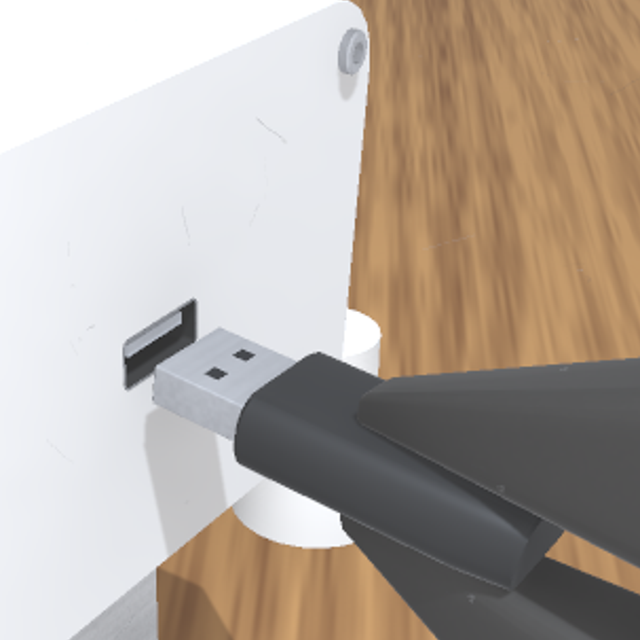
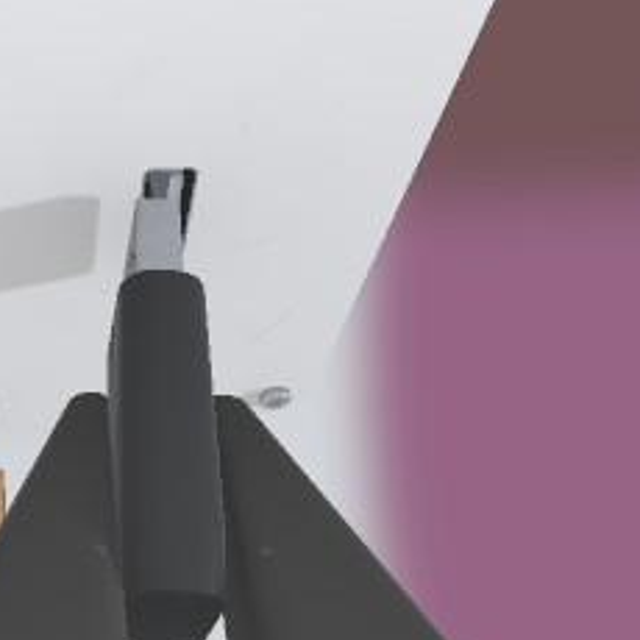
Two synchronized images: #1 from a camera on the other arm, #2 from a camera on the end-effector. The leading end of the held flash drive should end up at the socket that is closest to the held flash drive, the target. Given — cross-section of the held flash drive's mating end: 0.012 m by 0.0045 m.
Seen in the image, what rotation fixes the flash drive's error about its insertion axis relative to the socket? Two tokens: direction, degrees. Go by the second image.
anticlockwise 2.2
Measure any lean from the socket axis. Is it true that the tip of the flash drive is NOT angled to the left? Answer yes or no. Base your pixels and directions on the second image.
yes
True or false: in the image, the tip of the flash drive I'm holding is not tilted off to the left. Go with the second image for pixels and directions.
True
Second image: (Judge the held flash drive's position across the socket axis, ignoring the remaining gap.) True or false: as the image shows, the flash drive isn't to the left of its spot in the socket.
False
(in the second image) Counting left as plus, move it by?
-2.0 mm
